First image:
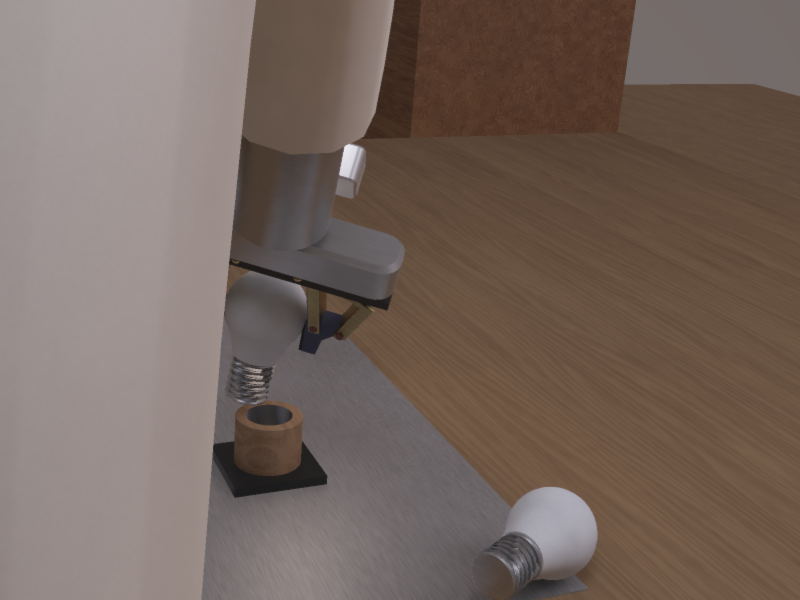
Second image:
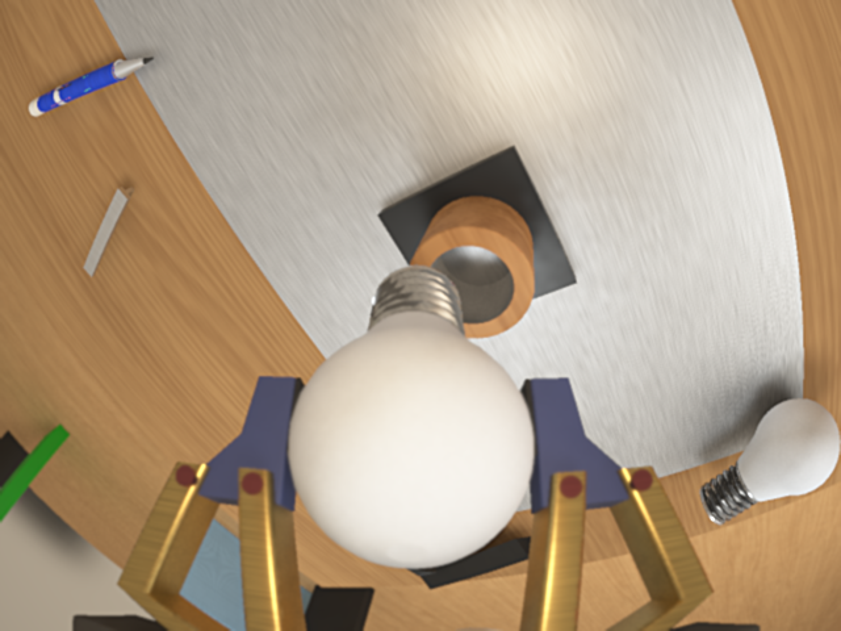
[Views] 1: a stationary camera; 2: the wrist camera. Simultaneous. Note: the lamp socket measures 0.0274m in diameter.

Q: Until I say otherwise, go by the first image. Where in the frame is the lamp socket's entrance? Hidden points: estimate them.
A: [269, 414]
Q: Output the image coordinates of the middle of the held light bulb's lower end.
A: [245, 395]
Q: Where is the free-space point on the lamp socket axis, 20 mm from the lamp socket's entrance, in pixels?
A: [270, 383]
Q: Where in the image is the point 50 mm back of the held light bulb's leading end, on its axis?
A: [264, 318]
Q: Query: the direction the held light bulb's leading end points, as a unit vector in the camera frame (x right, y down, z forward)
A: [-0.26, 0.90, 0.34]
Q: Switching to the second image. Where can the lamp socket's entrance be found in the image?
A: [469, 286]
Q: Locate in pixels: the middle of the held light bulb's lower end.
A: [416, 302]
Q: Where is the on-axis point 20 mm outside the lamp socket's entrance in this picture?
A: [461, 322]
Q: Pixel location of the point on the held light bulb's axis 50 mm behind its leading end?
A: [411, 427]
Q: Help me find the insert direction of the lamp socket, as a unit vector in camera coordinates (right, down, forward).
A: [0.18, -0.54, 0.82]
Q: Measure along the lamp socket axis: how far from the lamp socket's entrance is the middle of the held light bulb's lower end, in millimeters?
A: 11.1 mm
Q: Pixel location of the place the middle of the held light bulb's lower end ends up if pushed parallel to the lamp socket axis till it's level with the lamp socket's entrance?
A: [424, 284]
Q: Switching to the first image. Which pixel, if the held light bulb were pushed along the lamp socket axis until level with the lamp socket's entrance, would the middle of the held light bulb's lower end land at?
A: [245, 412]
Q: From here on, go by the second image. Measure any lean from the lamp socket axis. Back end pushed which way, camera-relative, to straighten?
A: Away from the camera.
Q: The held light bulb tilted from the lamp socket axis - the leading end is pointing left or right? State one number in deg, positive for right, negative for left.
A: -10
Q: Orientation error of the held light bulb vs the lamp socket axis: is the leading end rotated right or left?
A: left
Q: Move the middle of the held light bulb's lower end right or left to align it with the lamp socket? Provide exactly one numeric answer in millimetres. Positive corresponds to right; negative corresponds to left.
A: 13.7
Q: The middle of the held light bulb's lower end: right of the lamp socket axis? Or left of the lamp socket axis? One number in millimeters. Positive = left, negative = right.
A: 13.7
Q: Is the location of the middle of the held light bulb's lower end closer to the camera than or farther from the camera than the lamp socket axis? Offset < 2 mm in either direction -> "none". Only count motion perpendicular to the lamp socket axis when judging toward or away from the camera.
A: farther
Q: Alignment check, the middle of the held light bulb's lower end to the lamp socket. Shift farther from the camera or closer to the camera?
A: closer
